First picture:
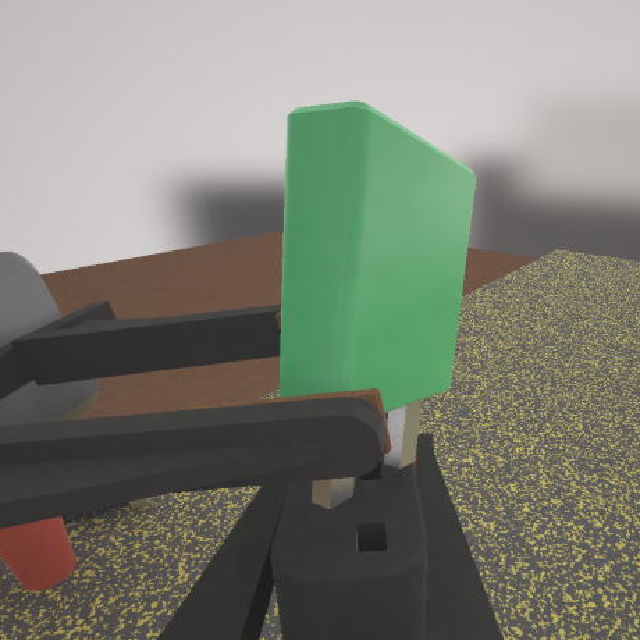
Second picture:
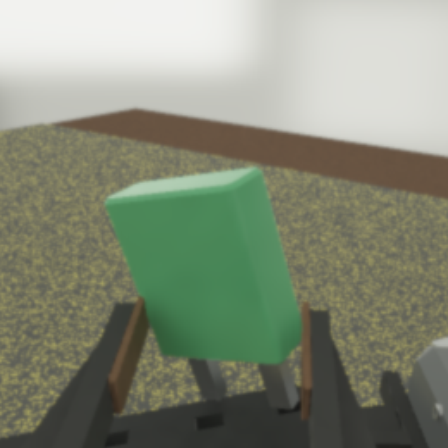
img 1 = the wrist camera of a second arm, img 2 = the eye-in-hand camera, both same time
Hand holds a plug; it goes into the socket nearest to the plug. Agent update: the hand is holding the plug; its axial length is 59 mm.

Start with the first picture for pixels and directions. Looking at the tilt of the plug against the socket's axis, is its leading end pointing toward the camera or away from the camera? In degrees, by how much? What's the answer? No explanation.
7° toward
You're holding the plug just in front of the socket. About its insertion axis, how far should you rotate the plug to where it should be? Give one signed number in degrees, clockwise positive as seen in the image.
-36°
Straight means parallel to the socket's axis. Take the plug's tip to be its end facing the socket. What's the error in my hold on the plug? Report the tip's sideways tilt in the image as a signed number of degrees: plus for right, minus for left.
-6°
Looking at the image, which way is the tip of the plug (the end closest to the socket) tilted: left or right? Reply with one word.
left
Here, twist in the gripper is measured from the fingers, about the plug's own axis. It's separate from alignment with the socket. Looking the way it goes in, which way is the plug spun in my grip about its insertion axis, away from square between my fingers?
Clockwise
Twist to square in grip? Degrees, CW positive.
-28°
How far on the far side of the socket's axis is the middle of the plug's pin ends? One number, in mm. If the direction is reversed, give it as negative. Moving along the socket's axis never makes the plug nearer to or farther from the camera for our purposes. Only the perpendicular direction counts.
-0.2
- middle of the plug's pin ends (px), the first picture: (369, 480)
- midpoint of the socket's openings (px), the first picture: (370, 499)
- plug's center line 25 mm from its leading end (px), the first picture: (380, 353)
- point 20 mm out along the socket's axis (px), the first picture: (367, 406)
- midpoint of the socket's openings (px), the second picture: (250, 413)
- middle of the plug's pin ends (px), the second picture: (249, 400)
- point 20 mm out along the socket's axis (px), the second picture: (239, 351)
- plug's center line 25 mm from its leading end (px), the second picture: (222, 317)
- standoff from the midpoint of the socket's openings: 4.5 mm
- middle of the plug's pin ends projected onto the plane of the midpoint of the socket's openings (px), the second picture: (251, 413)
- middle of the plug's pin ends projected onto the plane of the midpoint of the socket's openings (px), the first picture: (370, 500)
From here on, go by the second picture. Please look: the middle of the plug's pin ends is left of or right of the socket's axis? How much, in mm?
0.2 mm right
